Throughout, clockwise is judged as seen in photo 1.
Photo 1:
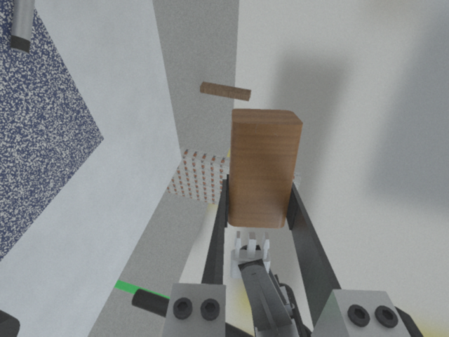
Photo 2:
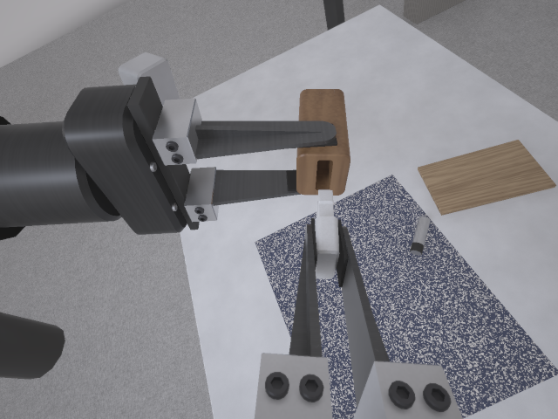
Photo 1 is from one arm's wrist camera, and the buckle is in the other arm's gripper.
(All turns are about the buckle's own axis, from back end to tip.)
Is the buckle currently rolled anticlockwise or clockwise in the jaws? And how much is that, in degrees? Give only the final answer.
clockwise, 3°
